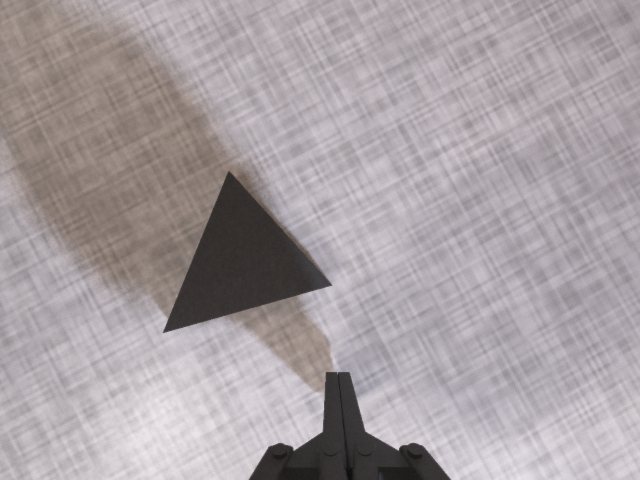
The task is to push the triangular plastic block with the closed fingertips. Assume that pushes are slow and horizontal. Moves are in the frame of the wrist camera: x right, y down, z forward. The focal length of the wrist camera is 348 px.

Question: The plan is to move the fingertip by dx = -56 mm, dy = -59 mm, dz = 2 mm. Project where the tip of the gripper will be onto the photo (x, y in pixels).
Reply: (207, 254)

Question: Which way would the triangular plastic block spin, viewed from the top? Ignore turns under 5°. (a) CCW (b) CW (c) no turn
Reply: b

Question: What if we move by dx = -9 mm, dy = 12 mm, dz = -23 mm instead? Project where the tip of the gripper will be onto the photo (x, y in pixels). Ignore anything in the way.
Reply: (315, 453)

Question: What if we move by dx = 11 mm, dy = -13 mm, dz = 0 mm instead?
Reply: (362, 361)

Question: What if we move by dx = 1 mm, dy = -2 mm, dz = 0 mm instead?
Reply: (339, 386)
